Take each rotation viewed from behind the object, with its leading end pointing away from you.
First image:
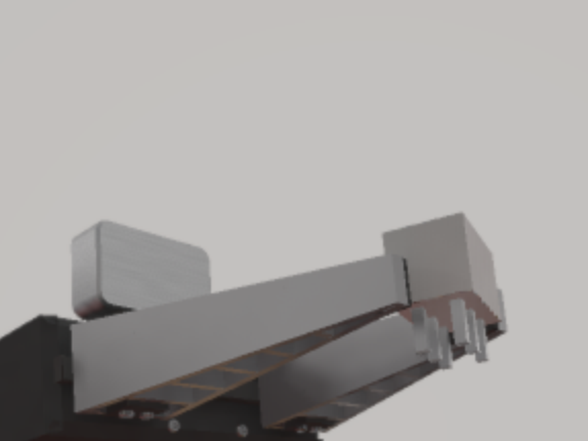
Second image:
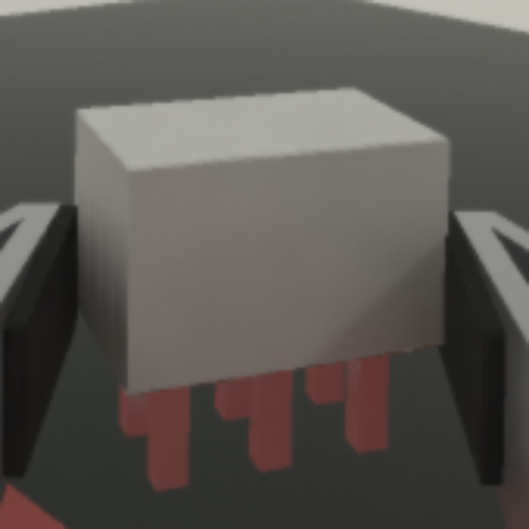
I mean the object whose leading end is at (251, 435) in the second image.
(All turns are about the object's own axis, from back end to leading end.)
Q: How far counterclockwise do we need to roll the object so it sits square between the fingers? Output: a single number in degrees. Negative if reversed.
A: -21

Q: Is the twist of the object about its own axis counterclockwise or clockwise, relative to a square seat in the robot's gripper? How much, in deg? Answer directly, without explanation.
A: 21° counterclockwise
